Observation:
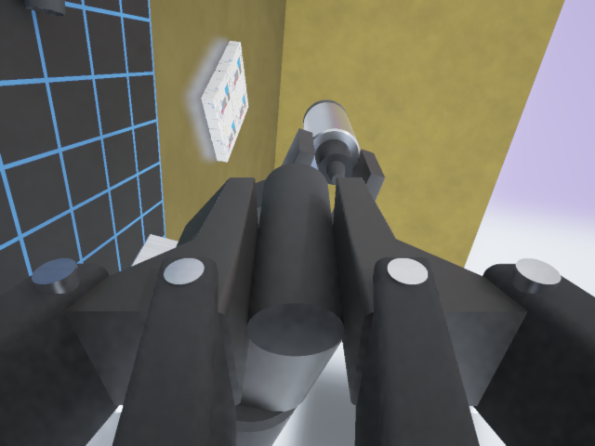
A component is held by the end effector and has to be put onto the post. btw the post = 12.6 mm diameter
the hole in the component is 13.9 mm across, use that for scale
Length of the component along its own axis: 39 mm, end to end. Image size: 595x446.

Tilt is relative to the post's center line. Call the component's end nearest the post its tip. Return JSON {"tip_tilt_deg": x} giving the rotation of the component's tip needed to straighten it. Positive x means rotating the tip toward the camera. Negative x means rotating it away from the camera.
{"tip_tilt_deg": -7}
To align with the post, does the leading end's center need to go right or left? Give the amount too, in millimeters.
11.7 mm right
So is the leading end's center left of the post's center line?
Yes
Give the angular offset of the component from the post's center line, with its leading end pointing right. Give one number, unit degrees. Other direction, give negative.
+1
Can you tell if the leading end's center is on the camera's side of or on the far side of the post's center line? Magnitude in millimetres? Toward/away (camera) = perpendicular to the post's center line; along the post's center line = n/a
10.7 mm to the camera's side
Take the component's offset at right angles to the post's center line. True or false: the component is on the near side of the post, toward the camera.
True
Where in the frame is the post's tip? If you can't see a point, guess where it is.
(337, 179)
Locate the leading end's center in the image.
(295, 190)
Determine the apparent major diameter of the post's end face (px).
12
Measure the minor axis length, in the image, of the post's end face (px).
11
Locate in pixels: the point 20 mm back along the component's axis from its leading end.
(295, 249)
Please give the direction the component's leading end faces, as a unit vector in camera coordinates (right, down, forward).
[0.01, -0.66, 0.75]
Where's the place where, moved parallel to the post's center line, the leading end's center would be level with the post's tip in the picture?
(295, 153)
